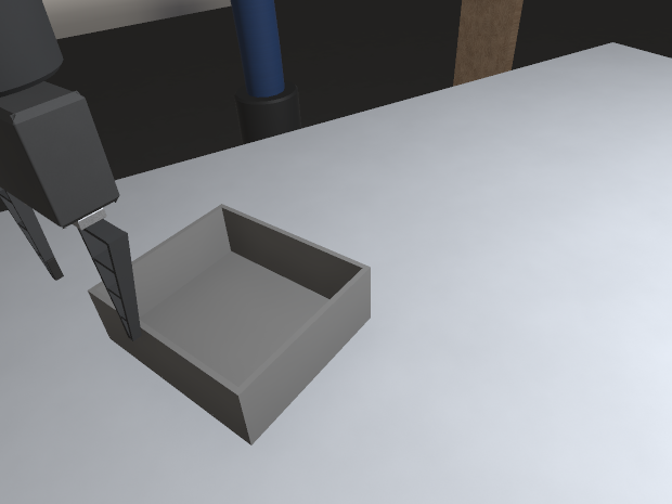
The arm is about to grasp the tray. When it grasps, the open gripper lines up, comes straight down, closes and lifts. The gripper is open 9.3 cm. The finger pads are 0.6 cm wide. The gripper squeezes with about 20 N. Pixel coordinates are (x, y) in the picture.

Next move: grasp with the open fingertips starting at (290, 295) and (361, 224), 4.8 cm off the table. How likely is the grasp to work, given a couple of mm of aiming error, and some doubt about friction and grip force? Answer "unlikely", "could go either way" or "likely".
could go either way
